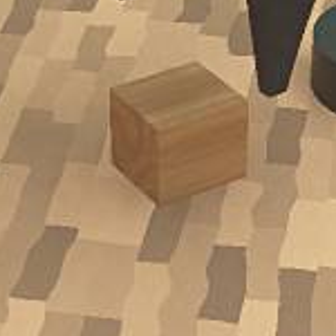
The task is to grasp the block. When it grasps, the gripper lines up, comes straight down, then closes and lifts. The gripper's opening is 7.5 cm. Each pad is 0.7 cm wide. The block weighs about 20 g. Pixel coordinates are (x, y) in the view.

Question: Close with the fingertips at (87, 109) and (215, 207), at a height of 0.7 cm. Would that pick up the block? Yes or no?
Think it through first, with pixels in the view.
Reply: Way in: clear.
The fingers overlap it by 2.3 cm from their tips.
Width at the pads: 3.2 cm
Once gripped, the pads press on it head-on.
Weight: about 20 g
Center of mass: (178, 132), 1.0 cm horizontally from the middle of where it's gripped
The pads can hold that.
Answer: Yes
